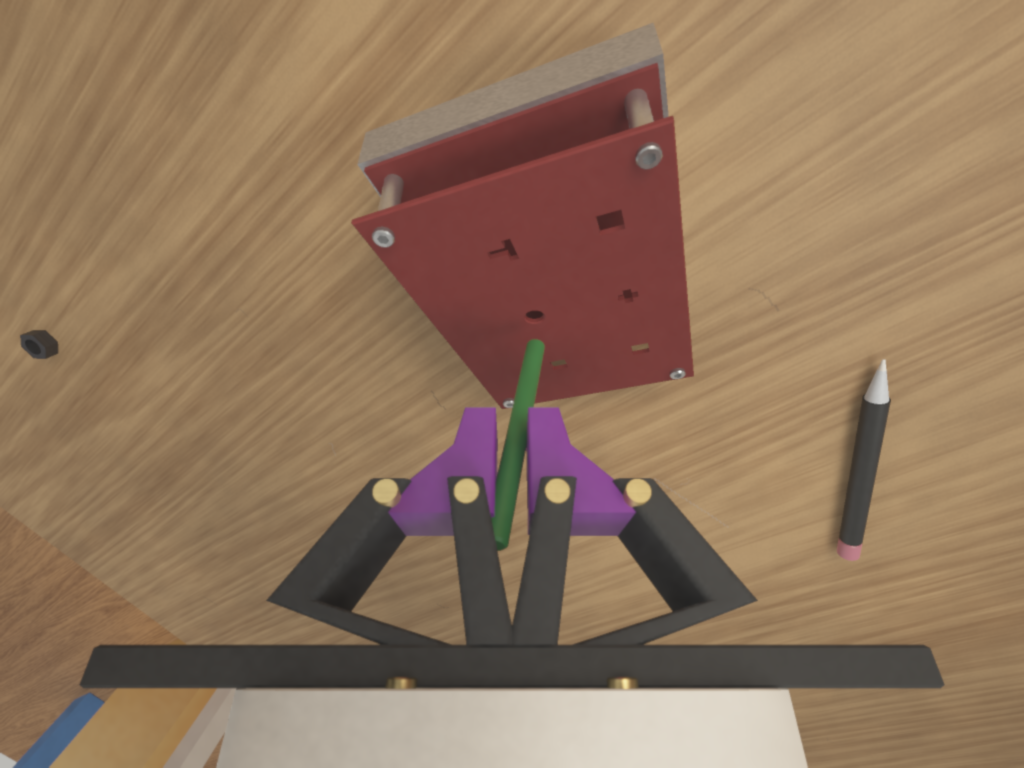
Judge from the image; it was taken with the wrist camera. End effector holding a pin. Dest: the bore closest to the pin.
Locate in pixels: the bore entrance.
(534, 317)

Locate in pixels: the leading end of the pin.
(535, 345)

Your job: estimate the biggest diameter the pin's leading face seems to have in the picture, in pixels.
14 px

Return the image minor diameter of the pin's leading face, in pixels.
11 px

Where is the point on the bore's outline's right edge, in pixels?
(544, 316)

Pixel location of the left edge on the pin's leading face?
(528, 344)

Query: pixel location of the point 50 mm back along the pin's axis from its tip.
(505, 493)

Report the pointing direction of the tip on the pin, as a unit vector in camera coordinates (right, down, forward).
[0.16, -0.67, 0.72]

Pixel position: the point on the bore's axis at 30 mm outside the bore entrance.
(537, 407)

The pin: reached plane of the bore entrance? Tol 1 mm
no

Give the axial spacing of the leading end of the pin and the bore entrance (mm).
10.8 mm

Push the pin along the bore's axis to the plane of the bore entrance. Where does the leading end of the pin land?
(534, 315)

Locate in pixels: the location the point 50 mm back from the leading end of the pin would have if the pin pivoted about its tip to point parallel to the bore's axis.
(541, 523)

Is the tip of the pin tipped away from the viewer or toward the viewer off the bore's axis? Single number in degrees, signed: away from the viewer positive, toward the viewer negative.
17

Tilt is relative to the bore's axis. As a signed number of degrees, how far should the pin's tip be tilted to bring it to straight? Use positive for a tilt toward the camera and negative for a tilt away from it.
+17°

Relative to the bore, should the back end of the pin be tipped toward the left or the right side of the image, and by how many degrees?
Toward the right side, 8 degrees

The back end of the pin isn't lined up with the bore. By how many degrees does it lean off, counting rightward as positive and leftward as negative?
-8°

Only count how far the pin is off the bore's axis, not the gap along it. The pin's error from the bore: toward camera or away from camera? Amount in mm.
Toward camera, 1.0 mm.

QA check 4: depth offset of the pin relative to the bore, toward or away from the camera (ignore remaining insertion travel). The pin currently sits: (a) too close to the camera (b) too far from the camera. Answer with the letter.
a

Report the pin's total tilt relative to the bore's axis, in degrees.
19°
